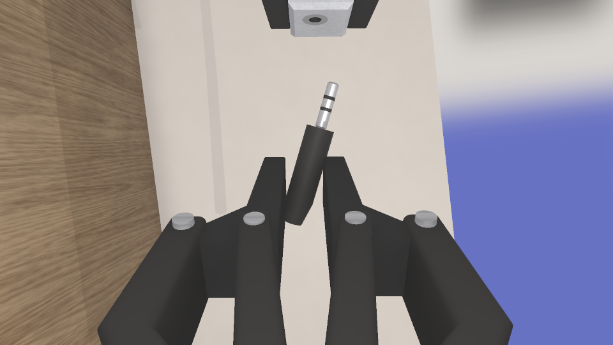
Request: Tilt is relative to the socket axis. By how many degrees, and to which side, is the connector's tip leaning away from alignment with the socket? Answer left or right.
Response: 17 degrees, right

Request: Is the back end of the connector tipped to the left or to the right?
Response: left

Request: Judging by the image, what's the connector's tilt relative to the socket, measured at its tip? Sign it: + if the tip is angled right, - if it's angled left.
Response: 17°

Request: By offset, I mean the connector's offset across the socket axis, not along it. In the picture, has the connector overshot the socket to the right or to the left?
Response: It has overshot to the right.

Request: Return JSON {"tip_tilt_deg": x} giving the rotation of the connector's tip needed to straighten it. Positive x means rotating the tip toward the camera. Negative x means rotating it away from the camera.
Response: {"tip_tilt_deg": -8}

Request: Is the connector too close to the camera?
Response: No.

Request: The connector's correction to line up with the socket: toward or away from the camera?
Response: Toward
